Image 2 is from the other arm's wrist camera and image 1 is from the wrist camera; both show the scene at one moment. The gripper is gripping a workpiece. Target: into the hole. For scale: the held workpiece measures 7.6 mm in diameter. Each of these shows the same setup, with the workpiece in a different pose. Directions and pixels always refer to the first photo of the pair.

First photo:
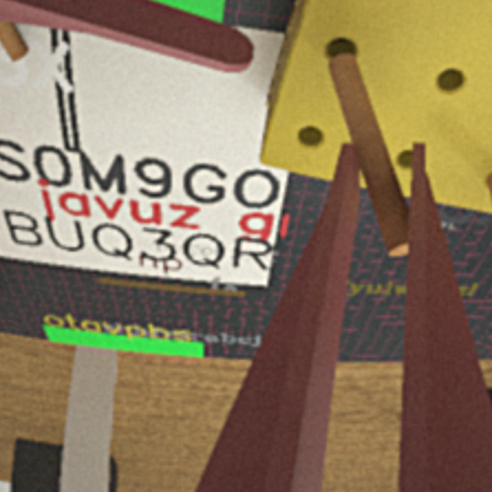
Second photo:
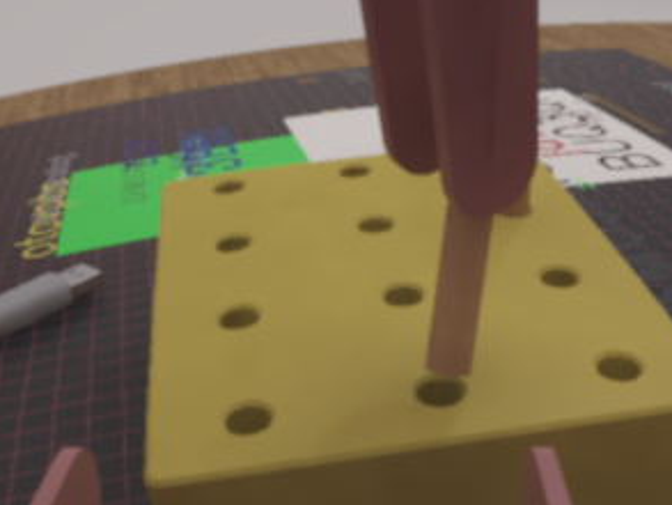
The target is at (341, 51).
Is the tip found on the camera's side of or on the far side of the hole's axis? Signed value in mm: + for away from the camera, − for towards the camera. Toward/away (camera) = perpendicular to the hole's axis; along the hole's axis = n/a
2
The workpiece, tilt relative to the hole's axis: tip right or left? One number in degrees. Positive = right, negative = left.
-16.0
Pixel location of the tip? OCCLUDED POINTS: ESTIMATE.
(342, 62)
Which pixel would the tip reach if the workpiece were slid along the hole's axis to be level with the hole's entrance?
(342, 56)
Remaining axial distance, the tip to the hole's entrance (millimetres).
3 mm

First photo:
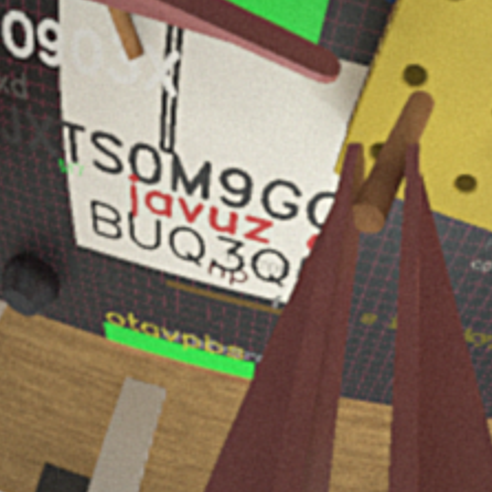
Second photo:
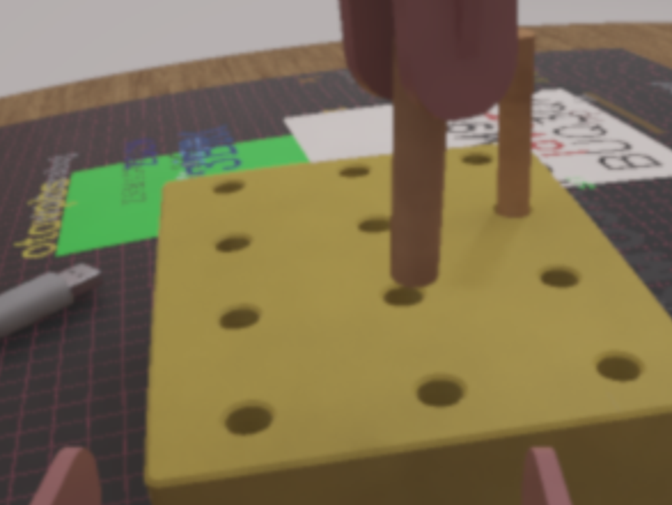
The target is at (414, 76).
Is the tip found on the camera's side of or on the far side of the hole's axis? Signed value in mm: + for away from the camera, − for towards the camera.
-3
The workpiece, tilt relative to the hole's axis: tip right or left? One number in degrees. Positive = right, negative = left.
8.1
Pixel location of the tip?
(421, 102)
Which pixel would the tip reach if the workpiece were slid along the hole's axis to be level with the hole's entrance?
(426, 70)
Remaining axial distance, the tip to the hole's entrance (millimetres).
21 mm

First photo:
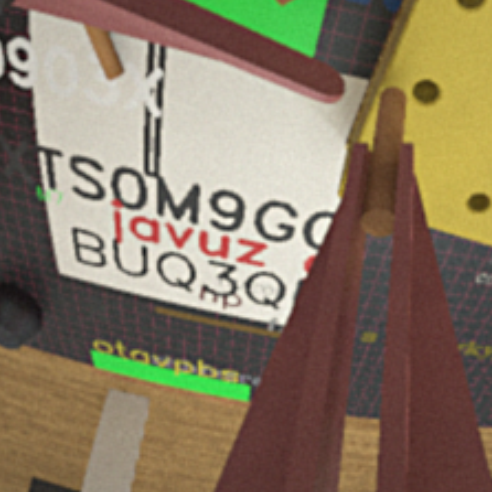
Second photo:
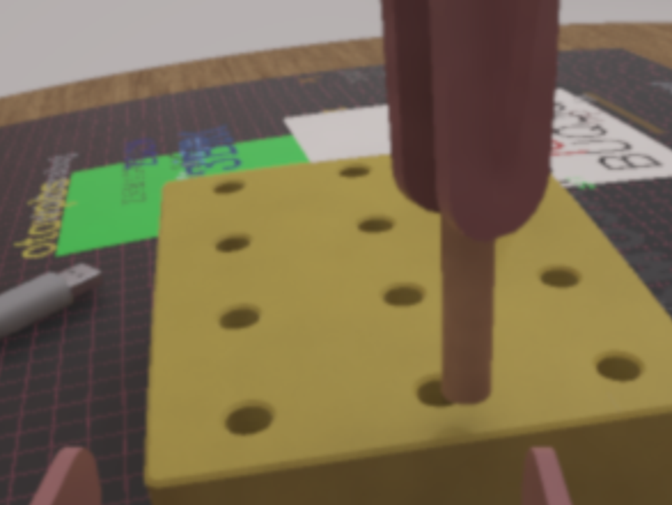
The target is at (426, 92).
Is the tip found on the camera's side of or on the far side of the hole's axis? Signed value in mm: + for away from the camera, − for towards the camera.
-1
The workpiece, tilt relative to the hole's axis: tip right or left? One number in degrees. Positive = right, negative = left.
0.0
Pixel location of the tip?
(393, 98)
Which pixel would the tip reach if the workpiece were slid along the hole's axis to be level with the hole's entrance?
(394, 88)
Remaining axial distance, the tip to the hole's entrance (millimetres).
6 mm

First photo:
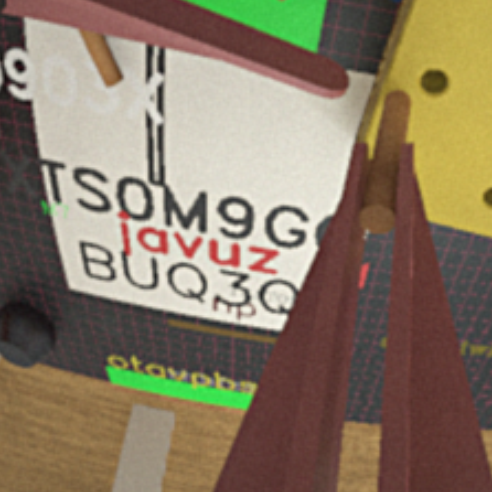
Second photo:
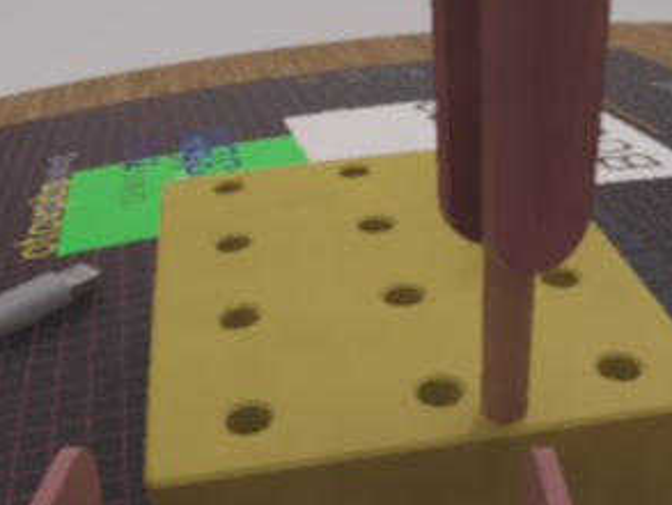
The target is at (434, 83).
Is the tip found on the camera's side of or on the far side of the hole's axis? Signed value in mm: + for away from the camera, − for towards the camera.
6
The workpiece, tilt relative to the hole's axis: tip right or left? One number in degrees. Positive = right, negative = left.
1.9
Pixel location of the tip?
(397, 102)
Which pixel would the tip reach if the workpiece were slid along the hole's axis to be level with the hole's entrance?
(398, 101)
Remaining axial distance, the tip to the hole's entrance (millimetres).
0 mm

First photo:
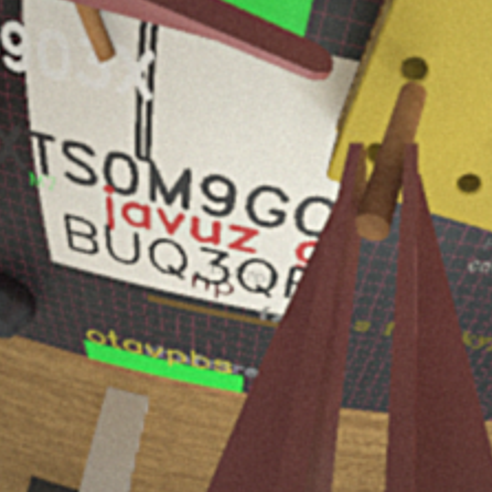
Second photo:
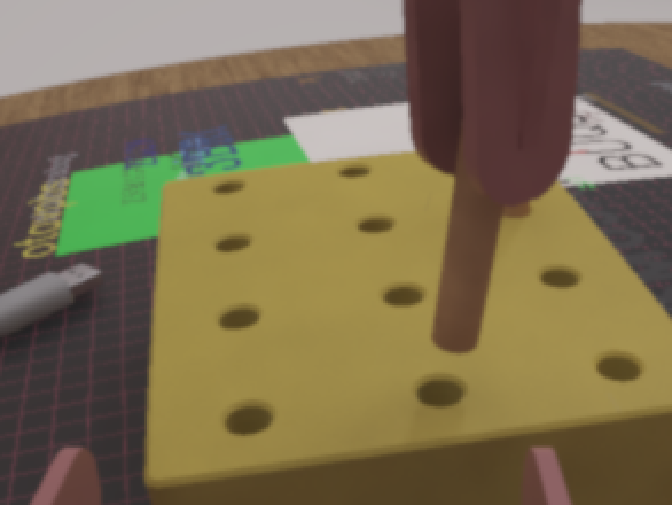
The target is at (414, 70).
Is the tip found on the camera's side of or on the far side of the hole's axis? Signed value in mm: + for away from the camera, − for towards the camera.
3
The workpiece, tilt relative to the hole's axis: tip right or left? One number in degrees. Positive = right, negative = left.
7.8
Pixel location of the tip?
(413, 93)
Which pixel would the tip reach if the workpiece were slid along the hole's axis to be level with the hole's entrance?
(413, 79)
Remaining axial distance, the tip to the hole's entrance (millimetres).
9 mm
